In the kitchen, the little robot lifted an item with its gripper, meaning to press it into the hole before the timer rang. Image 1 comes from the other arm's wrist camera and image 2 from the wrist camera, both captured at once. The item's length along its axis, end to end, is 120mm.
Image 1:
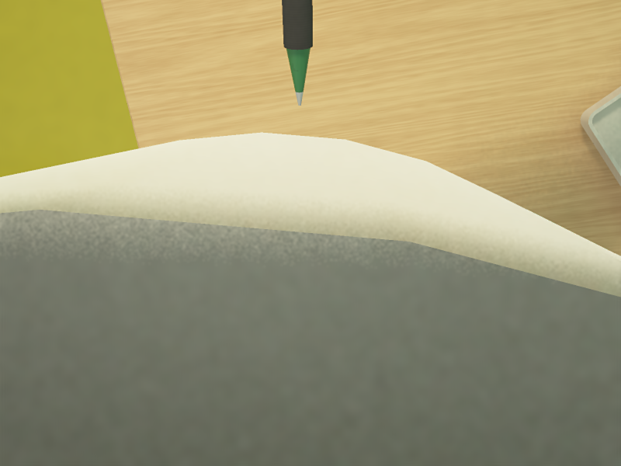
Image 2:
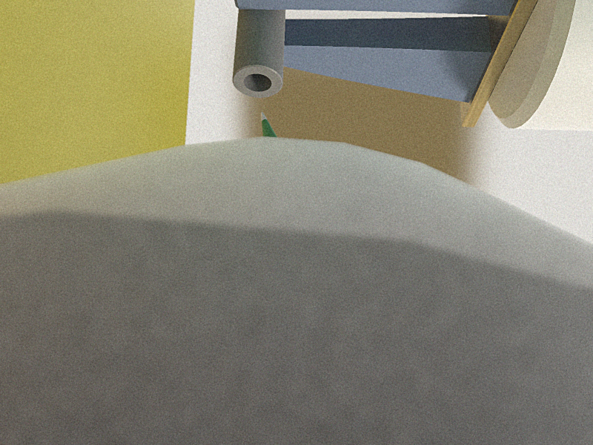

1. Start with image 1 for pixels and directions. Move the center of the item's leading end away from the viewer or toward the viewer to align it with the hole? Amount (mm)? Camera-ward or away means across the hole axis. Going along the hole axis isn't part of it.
Away, 1.7 mm
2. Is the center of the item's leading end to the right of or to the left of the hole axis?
Left
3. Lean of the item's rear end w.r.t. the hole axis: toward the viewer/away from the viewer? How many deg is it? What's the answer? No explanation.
Toward, 18°
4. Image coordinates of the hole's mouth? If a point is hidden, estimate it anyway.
(306, 148)
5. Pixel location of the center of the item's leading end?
(299, 105)
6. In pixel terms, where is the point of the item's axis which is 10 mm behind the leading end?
(298, 65)
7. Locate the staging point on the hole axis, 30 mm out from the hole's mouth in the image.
(305, 26)
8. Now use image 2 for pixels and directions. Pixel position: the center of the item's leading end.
(261, 112)
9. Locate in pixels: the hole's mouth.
(257, 82)
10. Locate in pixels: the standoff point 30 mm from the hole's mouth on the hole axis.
(252, 158)
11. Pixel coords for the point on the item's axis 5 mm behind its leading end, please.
(265, 124)
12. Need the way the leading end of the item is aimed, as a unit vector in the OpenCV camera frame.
[-0.29, -0.88, 0.38]
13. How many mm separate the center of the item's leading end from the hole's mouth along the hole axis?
11.1 mm
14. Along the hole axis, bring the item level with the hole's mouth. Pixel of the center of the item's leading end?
(263, 85)
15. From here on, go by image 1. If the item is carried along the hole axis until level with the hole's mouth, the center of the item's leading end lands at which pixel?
(300, 149)
